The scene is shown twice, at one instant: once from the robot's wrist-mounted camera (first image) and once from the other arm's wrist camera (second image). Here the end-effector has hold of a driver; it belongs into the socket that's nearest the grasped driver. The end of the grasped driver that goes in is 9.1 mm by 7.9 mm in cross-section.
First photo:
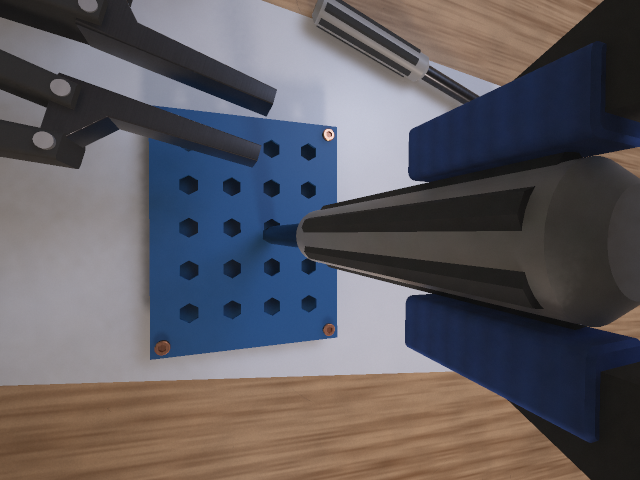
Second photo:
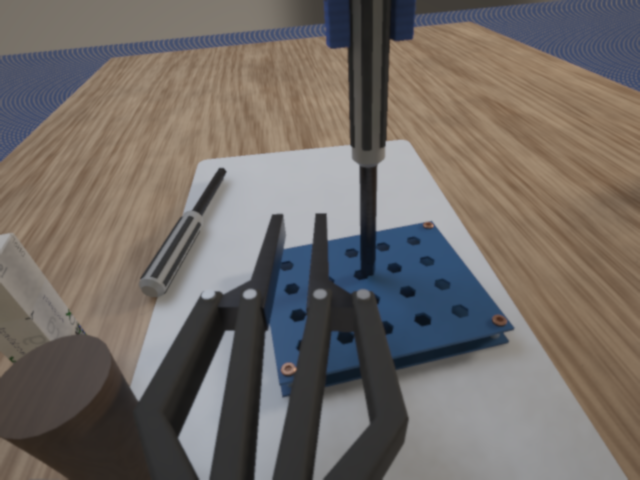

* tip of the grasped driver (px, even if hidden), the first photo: [270, 235]
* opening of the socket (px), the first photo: [271, 227]
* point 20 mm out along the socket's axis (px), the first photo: [279, 227]
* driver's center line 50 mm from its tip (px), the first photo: [297, 235]
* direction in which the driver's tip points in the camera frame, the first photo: [-0.37, -0.01, 0.93]
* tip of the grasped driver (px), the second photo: [367, 272]
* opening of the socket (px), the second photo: [361, 274]
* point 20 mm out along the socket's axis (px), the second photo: [361, 249]
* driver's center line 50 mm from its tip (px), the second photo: [368, 200]
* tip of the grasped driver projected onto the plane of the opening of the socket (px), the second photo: [367, 274]
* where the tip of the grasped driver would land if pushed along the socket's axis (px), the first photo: [269, 235]
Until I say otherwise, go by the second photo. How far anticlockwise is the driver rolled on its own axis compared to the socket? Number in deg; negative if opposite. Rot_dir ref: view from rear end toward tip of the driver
-1
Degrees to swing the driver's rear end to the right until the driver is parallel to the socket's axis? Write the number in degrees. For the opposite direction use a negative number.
1
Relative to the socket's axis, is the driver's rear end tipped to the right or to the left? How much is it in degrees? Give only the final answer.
left, 1°
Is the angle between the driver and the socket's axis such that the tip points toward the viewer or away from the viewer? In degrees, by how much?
toward, 2°
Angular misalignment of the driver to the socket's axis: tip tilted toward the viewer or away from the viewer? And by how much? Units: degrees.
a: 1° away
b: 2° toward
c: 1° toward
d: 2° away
b
